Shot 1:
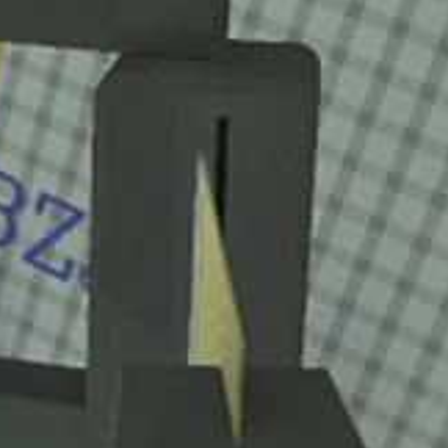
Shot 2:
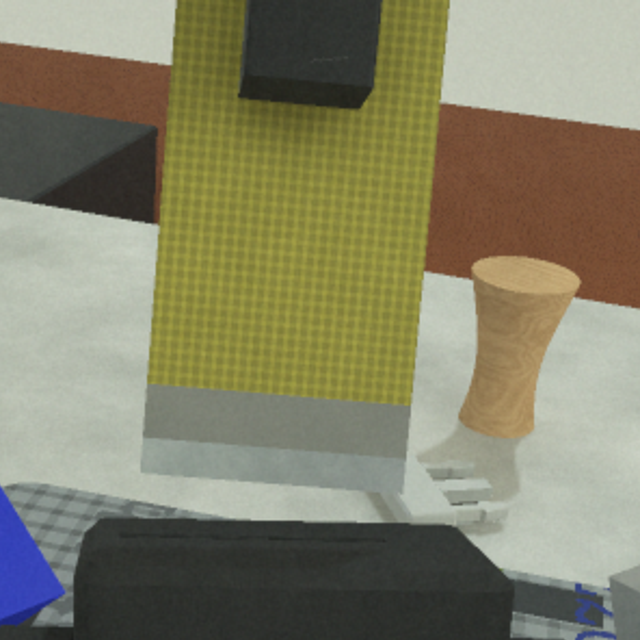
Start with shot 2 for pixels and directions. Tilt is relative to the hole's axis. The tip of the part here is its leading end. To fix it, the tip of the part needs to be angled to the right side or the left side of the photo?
It needs to be angled to the right side.

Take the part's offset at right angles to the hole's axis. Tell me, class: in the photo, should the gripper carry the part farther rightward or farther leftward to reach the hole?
It should carry it farther leftward.

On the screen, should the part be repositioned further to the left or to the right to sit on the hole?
It should be repositioned further to the left.

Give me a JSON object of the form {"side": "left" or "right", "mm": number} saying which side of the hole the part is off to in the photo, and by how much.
{"side": "right", "mm": 2.1}

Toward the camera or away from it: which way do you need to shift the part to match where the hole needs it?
Away

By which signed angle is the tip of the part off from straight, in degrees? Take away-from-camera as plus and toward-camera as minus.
-8.6°

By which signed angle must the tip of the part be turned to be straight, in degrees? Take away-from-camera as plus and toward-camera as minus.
+8.6°
